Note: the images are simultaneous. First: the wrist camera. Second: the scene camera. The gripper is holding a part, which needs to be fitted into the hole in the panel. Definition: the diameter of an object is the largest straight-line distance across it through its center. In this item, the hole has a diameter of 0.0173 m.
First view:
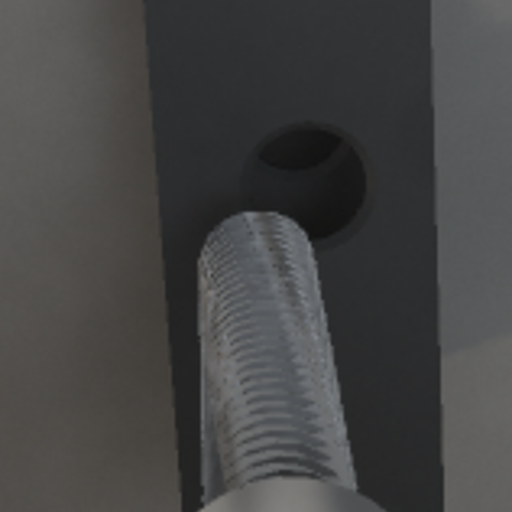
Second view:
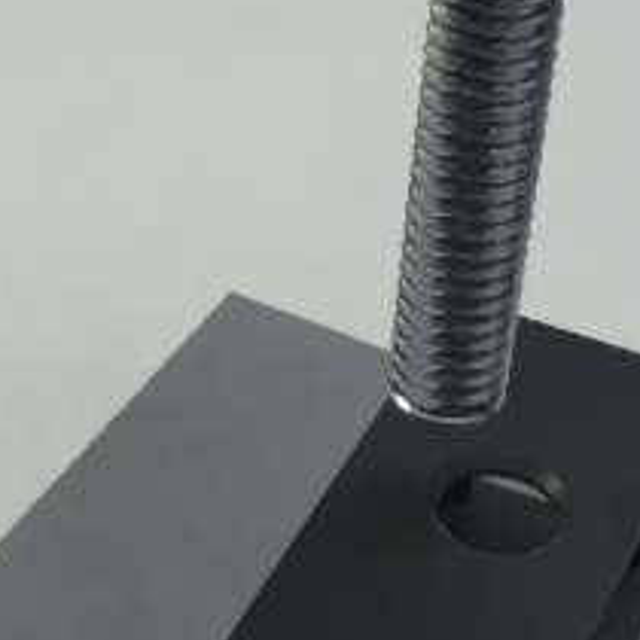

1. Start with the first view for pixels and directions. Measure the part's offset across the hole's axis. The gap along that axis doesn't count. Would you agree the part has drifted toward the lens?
No
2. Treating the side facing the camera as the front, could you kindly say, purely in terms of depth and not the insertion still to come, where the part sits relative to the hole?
Behind it
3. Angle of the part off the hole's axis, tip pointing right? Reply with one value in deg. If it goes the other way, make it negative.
0.0
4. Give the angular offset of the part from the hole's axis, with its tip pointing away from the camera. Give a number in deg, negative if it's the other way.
0.0
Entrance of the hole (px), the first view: [308, 188]
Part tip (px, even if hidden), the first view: [256, 262]
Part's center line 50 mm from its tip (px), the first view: [272, 417]
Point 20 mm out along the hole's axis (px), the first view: [317, 233]
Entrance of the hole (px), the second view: [499, 503]
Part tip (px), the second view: [445, 391]
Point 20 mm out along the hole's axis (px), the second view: [516, 393]
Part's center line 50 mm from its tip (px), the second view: [487, 76]
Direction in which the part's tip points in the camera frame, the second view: [0.01, 0.79, 0.61]
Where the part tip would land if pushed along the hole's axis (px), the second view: [431, 499]
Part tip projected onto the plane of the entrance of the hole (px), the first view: [251, 215]
